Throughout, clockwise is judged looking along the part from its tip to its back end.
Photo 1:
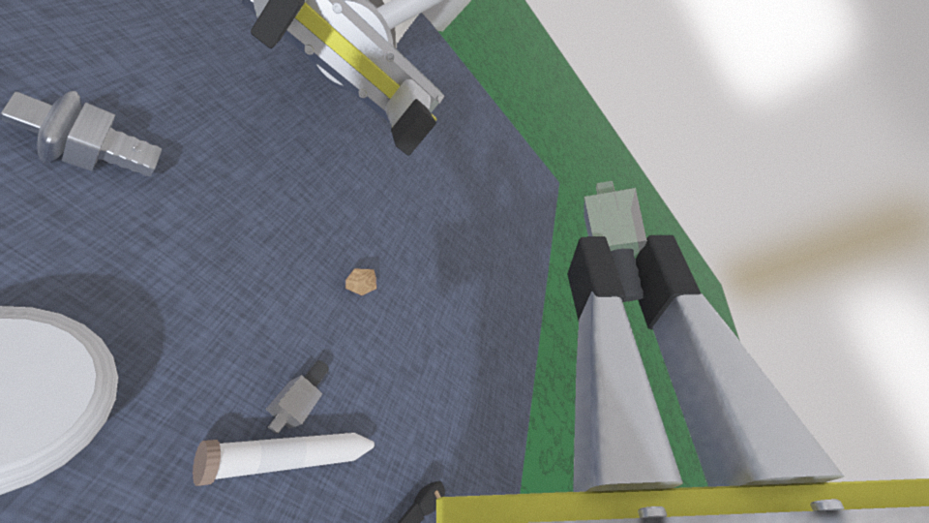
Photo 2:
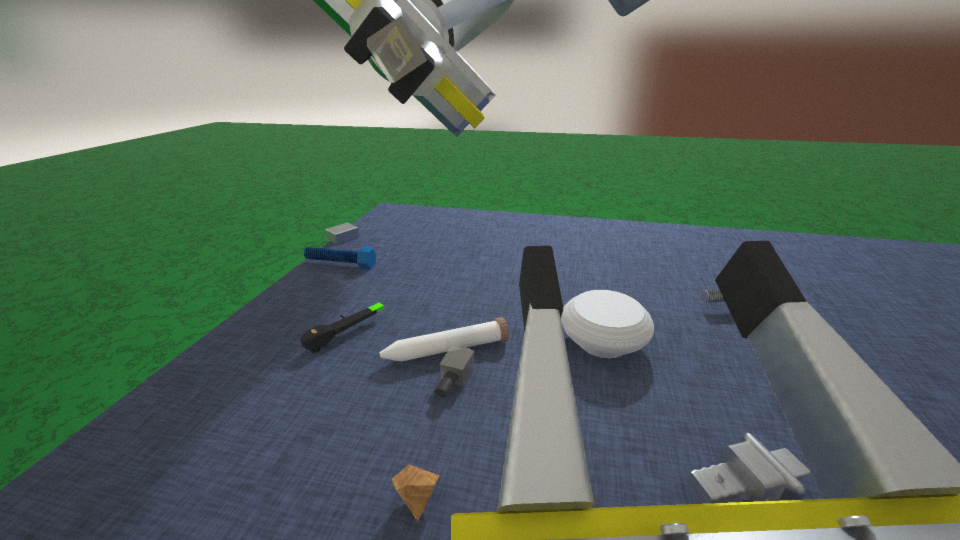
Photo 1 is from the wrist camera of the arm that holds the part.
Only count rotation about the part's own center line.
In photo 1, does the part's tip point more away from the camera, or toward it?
away
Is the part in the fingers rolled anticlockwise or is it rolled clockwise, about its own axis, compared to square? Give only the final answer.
clockwise
